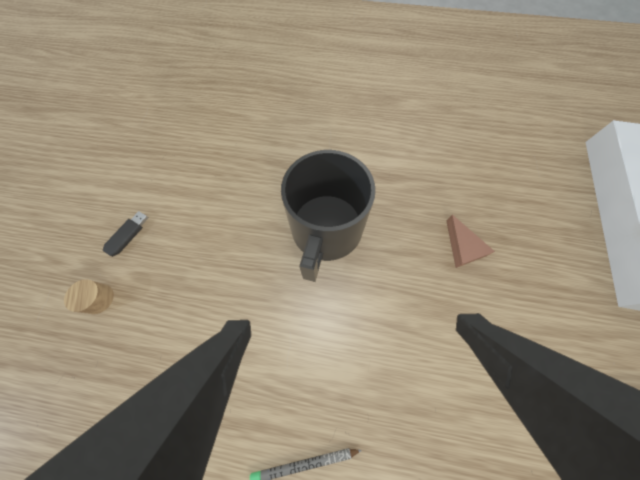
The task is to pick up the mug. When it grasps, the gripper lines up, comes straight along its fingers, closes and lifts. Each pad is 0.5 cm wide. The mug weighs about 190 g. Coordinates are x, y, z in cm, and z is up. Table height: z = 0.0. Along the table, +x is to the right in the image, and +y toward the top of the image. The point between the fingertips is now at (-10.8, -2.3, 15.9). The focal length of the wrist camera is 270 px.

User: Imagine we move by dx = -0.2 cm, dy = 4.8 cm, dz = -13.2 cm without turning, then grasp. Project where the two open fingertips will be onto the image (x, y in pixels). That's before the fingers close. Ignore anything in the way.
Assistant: (291, 281) and (376, 279)

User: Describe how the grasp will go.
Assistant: A finger catches its edge, and pushes it aside.
